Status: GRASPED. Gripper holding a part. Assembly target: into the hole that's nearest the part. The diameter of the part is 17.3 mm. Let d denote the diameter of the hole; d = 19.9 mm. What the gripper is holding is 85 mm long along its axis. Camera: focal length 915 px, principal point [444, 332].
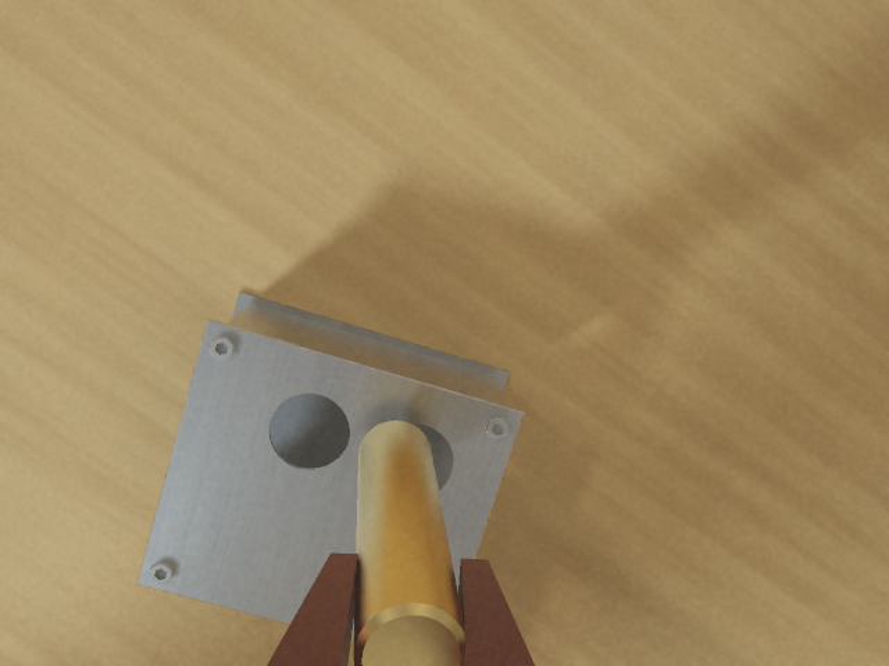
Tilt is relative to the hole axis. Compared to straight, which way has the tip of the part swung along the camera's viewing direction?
Toward the camera
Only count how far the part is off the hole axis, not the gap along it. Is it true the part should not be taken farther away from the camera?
No
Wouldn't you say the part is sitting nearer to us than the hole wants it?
Yes
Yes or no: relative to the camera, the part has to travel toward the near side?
No
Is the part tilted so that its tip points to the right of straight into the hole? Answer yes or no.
no
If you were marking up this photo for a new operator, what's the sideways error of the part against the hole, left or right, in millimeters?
Left, 4.7 mm
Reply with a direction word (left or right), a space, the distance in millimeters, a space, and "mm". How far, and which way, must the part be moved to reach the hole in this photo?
right 4.7 mm
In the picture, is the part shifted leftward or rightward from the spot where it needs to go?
It's shifted leftward.
